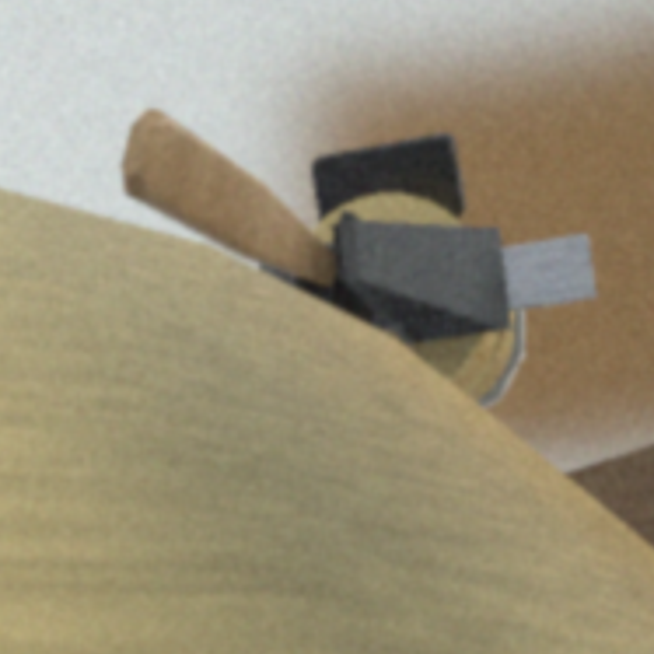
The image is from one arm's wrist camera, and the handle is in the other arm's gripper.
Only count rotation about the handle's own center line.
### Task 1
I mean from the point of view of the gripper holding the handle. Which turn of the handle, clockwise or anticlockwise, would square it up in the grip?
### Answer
clockwise
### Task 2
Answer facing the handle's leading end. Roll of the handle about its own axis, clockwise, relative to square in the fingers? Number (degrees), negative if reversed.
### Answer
+20
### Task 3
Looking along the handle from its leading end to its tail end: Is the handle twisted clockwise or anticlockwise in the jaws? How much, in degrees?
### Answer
20° clockwise
